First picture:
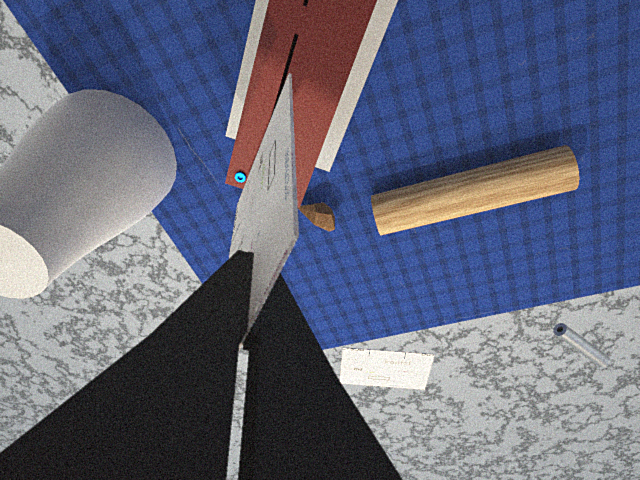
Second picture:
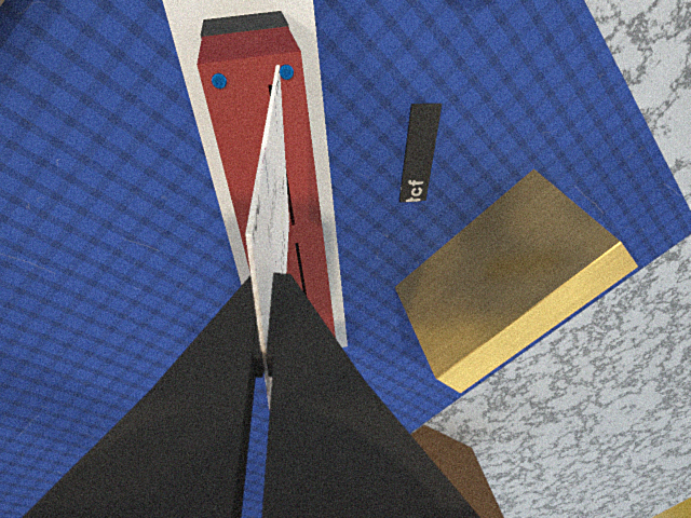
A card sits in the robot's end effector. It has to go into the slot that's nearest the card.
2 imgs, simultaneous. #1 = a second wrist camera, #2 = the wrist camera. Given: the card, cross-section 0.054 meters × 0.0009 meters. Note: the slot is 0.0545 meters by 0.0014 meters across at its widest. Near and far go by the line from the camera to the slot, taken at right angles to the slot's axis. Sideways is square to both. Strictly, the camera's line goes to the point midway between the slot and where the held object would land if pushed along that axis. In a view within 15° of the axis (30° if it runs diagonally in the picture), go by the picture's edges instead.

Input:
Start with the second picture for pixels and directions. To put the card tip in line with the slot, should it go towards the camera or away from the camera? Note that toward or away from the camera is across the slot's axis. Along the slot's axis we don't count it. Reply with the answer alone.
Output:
Away
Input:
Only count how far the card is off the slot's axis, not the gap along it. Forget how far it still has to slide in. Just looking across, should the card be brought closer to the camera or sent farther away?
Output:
farther away
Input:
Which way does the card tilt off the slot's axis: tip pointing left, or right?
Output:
Right
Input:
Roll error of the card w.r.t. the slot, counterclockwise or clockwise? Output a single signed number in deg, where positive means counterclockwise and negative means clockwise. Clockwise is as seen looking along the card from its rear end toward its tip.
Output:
-5
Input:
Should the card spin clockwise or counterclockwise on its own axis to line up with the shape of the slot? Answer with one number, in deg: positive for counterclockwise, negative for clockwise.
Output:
5
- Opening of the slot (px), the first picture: x=274, y=110
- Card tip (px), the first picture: x=261, y=145
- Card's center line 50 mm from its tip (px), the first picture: x=254, y=229
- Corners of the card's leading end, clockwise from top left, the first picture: x=287, y=76, x=289, y=78, x=240, y=202, x=238, y=201
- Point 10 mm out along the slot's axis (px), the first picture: x=270, y=120
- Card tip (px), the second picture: x=283, y=151
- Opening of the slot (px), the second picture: x=283, y=162
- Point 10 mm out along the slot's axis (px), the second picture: x=285, y=174
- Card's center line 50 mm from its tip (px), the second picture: x=275, y=241
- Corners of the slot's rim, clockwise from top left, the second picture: x=268, y=87, x=272, y=87, x=295, y=223, x=291, y=223
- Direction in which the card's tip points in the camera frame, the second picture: [-0.07, -0.61, 0.79]
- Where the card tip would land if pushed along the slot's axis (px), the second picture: x=280, y=137
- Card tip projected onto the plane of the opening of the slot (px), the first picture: x=267, y=132
